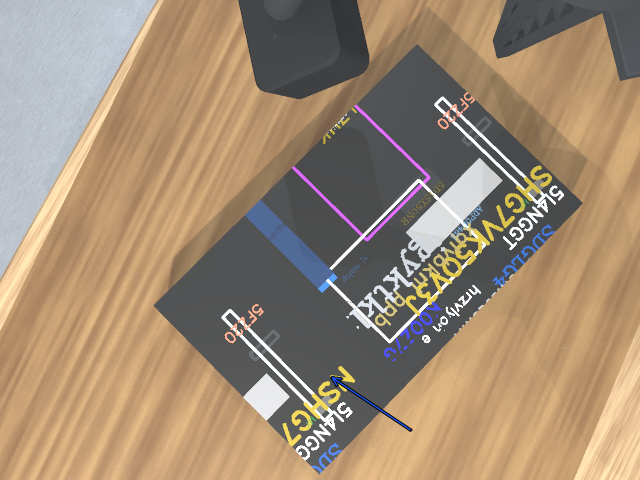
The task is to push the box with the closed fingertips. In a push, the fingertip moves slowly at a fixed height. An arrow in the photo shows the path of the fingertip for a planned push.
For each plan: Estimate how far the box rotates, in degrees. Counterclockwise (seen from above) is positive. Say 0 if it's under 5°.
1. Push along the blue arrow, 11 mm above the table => -15
